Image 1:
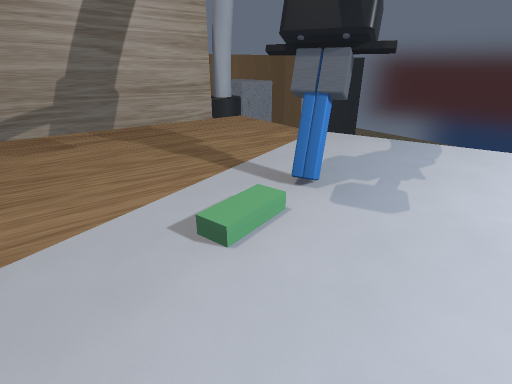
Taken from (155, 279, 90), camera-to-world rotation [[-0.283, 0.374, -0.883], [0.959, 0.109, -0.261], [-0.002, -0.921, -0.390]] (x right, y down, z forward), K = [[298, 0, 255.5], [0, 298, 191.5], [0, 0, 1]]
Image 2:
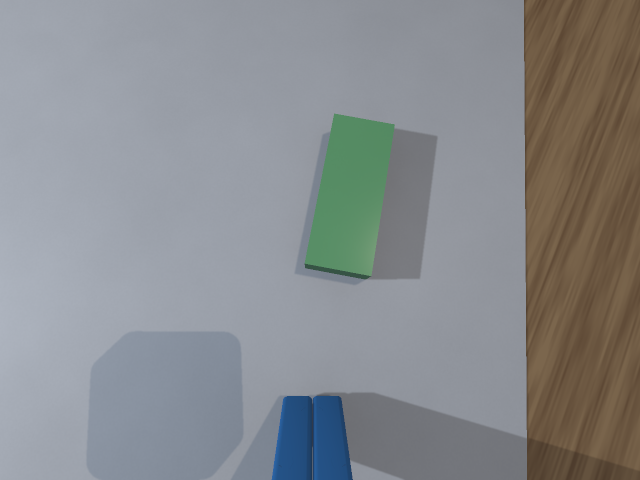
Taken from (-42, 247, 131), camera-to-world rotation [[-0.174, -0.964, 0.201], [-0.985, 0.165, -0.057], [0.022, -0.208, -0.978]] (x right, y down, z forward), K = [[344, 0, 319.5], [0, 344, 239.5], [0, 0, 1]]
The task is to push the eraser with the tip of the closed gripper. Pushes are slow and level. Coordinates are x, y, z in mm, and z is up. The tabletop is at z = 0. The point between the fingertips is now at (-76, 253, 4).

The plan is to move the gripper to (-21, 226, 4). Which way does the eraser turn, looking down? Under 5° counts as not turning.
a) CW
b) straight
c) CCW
c

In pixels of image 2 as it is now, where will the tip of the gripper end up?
(359, 247)

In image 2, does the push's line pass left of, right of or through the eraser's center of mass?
Right of it

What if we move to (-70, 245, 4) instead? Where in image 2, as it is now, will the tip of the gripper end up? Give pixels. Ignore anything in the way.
(331, 393)

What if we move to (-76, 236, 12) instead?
(365, 414)

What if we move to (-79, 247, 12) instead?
(333, 432)
